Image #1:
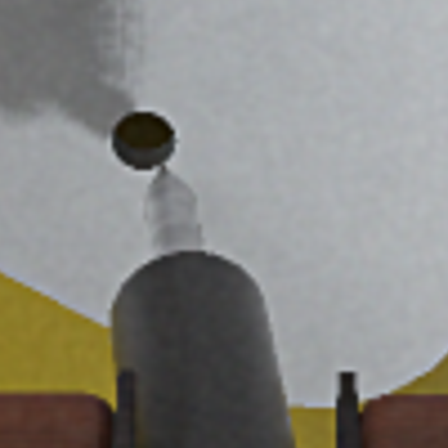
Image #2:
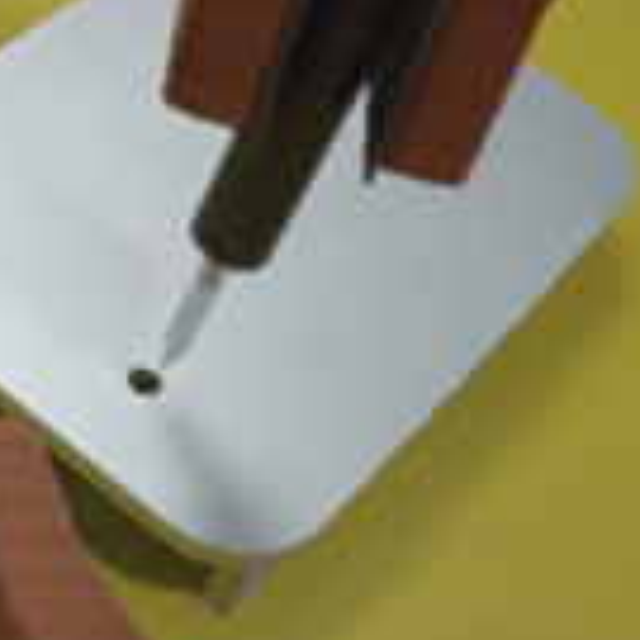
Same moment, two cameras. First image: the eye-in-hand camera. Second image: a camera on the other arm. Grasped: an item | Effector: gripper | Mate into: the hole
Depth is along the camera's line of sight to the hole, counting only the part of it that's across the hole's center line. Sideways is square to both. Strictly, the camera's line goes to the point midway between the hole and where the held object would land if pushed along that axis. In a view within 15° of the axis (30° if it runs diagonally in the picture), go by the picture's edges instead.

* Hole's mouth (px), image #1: (143, 140)
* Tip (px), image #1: (163, 170)
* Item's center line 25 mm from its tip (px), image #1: (203, 410)
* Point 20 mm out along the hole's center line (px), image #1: (133, 322)
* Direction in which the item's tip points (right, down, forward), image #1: [-0.11, -0.45, 0.89]
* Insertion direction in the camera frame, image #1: [-0.02, -0.45, 0.89]
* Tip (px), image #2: (163, 368)
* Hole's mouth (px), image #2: (144, 381)
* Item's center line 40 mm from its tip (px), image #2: (342, 18)
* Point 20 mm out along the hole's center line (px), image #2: (204, 221)
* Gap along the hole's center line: 3 mm
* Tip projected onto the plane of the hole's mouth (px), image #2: (156, 387)
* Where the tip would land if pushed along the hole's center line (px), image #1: (164, 147)

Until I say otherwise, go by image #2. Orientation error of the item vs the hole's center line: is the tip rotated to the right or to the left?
Left

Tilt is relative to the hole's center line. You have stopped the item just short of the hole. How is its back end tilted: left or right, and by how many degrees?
Right, 5°

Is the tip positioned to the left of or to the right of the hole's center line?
Right

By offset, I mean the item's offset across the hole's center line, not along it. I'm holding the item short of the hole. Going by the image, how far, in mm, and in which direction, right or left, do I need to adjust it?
1 mm, left

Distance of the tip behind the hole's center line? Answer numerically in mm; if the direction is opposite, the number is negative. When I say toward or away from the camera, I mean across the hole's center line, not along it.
0

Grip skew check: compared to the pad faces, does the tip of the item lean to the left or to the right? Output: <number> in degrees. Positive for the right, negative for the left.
-5
